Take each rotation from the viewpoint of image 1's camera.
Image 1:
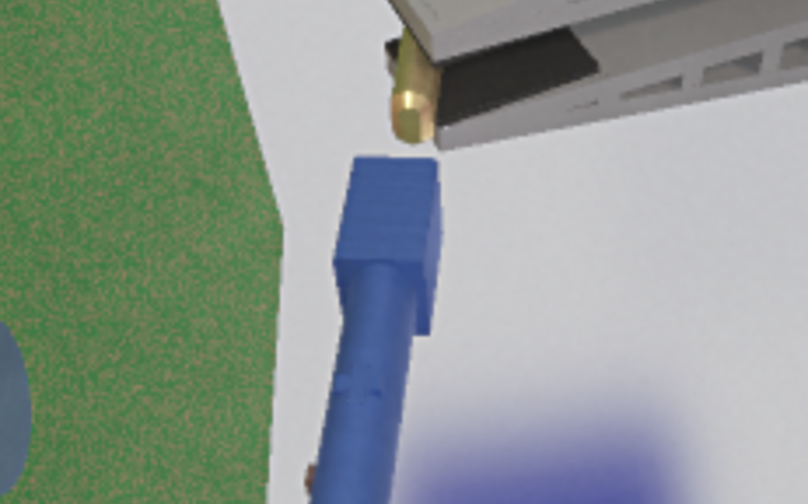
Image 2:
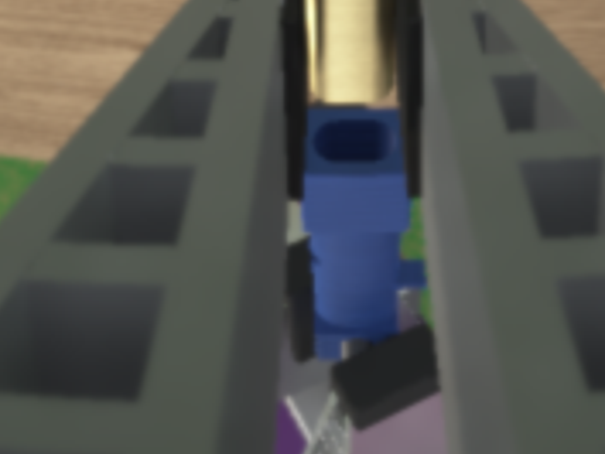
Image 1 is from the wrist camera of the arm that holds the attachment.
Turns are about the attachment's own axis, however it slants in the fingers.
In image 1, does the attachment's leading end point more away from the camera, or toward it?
away
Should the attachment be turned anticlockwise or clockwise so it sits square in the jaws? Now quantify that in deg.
clockwise, 27°
